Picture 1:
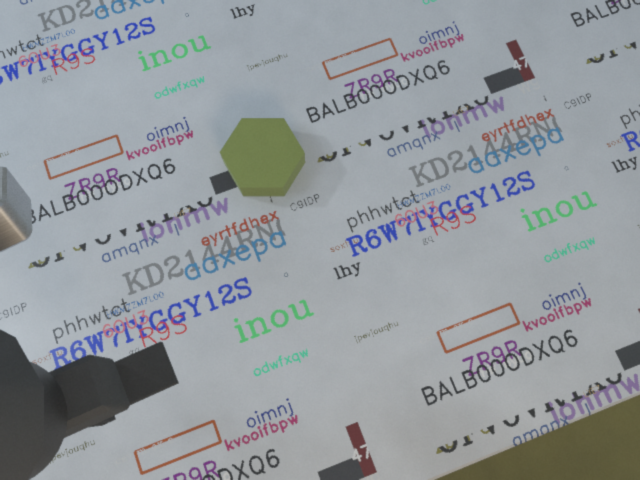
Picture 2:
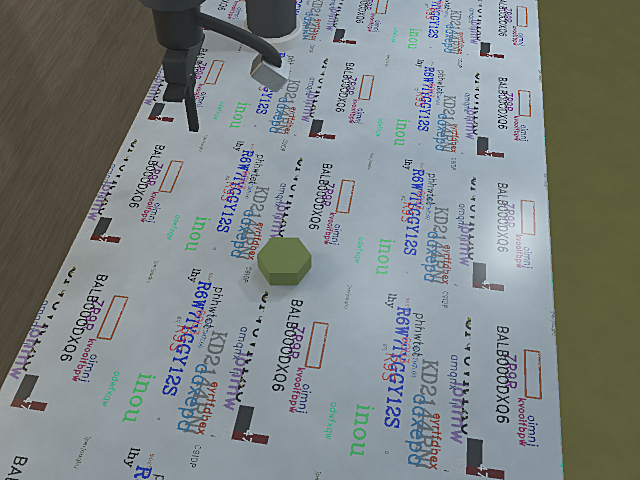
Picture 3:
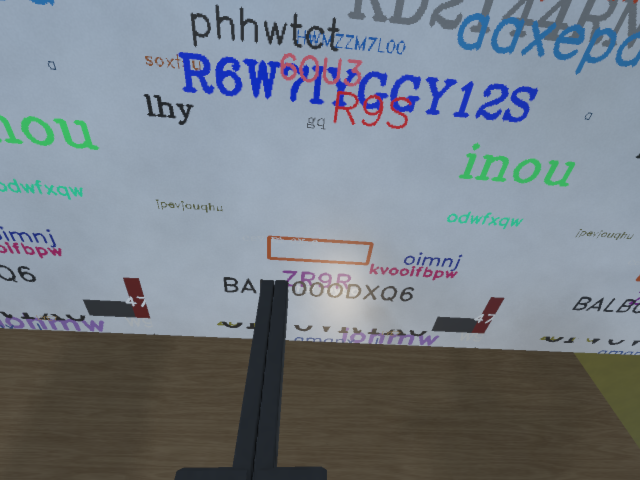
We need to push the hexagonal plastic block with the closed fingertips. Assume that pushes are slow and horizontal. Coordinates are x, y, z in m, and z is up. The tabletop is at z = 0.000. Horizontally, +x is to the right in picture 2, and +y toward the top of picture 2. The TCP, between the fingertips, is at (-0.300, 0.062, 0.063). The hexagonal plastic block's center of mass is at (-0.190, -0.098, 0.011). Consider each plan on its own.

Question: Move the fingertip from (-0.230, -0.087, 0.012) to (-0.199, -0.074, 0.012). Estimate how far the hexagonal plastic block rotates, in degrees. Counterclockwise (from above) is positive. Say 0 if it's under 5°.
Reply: -22

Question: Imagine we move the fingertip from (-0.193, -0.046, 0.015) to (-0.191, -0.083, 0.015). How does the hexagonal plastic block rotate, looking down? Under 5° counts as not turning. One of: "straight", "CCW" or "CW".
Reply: straight

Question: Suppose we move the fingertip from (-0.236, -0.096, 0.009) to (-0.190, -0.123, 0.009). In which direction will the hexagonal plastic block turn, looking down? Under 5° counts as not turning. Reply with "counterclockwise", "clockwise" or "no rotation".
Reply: counterclockwise

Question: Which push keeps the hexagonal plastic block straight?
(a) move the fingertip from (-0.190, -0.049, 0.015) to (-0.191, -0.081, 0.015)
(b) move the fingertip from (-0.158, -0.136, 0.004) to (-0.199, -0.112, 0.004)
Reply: (a)

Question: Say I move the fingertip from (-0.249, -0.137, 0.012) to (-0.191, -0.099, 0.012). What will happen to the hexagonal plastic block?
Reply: It slides along with almost no turn.

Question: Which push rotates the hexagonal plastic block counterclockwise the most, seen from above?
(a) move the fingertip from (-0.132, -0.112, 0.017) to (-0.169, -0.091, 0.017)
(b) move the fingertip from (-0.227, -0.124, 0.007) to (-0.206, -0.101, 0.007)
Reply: (a)

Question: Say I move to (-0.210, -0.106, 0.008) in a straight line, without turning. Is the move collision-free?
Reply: No
